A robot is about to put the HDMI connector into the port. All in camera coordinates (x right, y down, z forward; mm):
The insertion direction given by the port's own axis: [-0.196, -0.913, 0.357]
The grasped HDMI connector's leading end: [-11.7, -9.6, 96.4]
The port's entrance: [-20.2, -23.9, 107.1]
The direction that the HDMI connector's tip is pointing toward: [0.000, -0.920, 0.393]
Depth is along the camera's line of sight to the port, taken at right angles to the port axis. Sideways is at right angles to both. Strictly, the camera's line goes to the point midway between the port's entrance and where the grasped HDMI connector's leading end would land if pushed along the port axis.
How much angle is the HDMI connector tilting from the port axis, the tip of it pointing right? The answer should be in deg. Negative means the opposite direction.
11.4
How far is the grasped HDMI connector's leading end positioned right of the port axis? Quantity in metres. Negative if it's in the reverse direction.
0.0046
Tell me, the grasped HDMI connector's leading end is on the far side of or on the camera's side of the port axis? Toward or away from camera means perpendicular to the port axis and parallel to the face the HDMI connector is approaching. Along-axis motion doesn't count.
camera's side
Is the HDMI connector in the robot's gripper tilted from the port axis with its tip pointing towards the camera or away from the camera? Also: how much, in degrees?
away, 1.1 degrees
